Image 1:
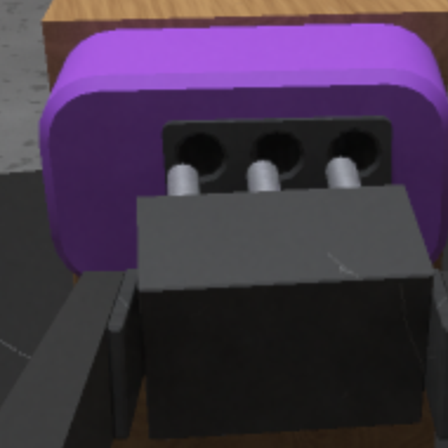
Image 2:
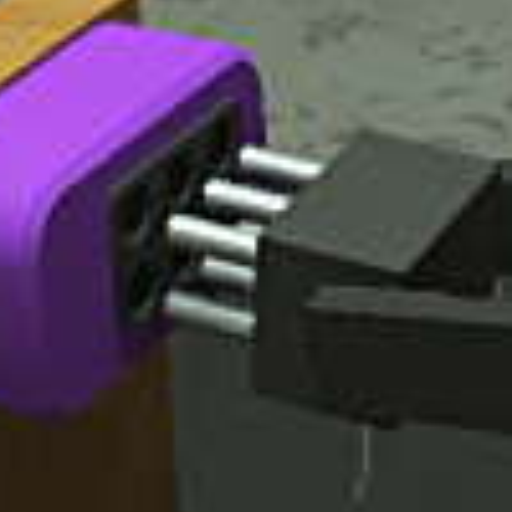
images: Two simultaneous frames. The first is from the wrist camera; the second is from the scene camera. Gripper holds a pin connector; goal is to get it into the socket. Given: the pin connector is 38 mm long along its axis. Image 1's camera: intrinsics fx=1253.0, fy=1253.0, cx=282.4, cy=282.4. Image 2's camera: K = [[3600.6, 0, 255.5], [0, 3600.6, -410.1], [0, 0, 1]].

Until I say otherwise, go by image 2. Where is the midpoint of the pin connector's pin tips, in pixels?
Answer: (209, 232)
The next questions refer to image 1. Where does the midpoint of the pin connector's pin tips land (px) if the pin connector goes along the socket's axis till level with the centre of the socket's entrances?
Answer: (263, 191)
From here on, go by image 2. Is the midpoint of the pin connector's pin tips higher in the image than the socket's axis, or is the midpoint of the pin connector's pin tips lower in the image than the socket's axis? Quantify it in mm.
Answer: Lower, 1.4 mm
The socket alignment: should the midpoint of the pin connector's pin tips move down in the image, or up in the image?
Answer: Up
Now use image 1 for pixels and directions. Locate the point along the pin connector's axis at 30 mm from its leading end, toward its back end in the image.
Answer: (281, 325)
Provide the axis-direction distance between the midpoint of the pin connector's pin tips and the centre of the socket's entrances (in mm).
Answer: 5.9 mm
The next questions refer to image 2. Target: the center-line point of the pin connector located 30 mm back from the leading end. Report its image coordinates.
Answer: (399, 281)
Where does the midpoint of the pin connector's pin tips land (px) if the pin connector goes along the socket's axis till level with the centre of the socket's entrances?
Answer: (174, 224)
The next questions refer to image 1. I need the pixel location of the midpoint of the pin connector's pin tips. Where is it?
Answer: (262, 208)
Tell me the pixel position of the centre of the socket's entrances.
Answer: (278, 190)
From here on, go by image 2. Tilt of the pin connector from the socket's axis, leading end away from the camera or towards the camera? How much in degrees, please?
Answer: Towards, 8°
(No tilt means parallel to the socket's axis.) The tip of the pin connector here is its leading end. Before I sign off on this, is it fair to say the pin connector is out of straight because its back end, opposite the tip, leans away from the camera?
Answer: Yes
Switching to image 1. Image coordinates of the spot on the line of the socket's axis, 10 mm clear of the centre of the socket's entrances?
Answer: (278, 218)
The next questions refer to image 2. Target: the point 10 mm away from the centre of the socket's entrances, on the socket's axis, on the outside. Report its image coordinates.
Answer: (241, 229)
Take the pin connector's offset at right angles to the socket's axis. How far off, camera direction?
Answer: 2.0 mm too close to the camera.
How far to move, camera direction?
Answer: 2.0 mm away from the camera.
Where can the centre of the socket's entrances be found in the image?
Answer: (183, 216)
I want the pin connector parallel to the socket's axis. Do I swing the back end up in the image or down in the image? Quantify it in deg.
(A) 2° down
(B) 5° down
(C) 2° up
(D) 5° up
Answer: C
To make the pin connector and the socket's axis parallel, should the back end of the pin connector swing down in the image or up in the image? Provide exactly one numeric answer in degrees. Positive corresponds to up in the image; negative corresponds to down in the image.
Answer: 2
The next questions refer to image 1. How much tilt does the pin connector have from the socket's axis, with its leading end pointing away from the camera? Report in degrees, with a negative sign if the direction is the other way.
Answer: -6
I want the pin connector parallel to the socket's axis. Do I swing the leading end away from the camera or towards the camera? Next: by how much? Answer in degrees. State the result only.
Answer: Away, 6°
